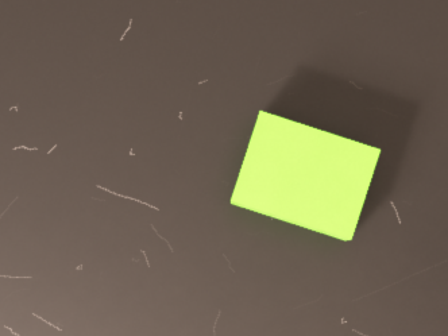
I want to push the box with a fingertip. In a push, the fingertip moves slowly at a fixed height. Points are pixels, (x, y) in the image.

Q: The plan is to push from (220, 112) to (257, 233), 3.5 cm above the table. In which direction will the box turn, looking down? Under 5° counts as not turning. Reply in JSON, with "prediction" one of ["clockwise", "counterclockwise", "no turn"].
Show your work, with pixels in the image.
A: In the image, it goes mostly down.
The center of mass is at (303, 177).
The push's line passes left of the center of mass.
Pushing down, left of the center of mass, turns it counterclockwise.
Answer: {"prediction": "counterclockwise"}
